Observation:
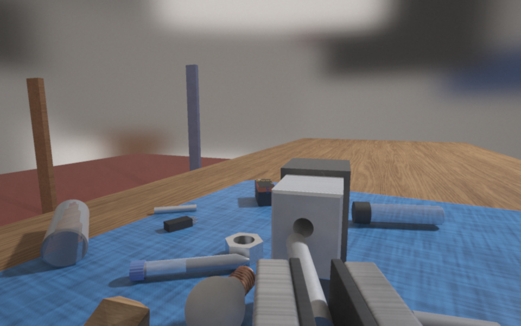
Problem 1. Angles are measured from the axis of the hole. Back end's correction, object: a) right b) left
b
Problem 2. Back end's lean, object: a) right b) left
a
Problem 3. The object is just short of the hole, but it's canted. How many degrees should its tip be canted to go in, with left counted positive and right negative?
-13.6°
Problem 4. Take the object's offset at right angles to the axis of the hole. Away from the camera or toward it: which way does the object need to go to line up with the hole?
toward
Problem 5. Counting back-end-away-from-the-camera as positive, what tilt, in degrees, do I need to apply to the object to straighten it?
5.8 degrees
